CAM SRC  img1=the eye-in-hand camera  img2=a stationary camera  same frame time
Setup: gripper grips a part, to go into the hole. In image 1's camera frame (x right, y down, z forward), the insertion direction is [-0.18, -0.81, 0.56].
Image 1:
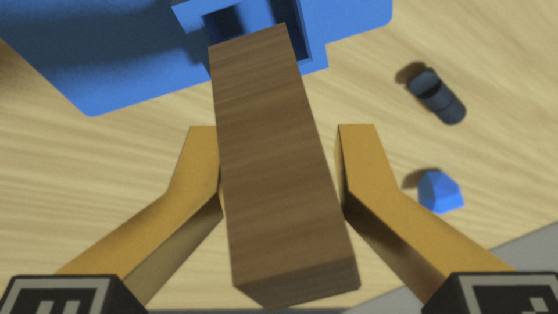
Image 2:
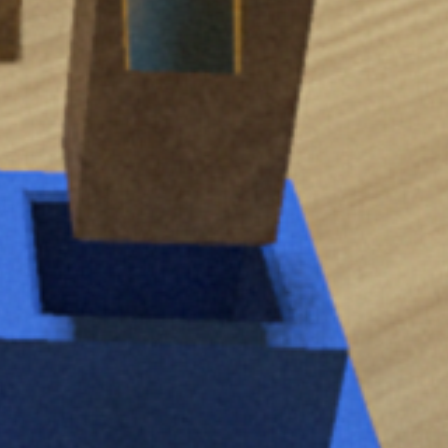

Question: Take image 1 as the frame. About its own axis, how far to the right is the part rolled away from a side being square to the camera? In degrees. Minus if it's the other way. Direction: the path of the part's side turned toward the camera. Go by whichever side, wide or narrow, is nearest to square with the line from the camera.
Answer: -7
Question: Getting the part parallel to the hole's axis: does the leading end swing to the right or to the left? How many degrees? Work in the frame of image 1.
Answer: 0 deg
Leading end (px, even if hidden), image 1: [256, 61]
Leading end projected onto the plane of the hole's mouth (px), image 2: [155, 262]
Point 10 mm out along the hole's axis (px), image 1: [265, 63]
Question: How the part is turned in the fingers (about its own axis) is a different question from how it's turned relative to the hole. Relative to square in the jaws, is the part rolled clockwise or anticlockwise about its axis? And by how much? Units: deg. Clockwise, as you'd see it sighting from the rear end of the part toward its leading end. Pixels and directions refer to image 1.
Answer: Anticlockwise, 13 deg
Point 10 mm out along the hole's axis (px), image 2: [161, 172]
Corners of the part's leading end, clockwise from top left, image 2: [70, 156], [238, 161], [263, 246], [82, 240]
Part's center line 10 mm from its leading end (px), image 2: [173, 115]
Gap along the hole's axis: 8 mm
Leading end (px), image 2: [163, 199]
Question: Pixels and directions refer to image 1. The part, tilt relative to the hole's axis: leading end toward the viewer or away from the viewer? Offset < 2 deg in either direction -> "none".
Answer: none
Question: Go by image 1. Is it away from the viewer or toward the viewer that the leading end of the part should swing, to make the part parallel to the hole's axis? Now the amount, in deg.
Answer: 0 deg
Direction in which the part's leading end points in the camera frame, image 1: [-0.17, -0.81, 0.56]
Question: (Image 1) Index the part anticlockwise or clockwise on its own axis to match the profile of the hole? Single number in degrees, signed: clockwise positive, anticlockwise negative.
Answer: 0
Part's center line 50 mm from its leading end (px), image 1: [291, 224]
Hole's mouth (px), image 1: [259, 40]
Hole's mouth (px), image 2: [151, 252]
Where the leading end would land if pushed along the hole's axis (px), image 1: [252, 43]
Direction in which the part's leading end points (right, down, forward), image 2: [-0.02, 0.83, 0.55]
